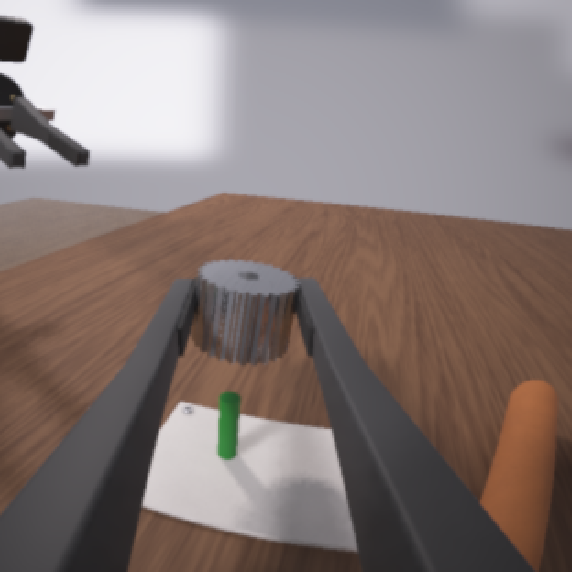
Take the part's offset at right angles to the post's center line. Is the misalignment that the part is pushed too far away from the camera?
Yes

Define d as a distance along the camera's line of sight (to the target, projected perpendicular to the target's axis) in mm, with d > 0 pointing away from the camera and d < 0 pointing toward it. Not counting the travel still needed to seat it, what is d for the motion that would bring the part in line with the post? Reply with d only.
-11

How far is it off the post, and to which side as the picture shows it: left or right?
2 mm to the right

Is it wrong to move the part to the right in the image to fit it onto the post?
Yes

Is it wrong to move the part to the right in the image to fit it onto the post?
Yes

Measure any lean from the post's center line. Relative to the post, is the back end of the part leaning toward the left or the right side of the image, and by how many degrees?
Toward the right side, 4.4 degrees
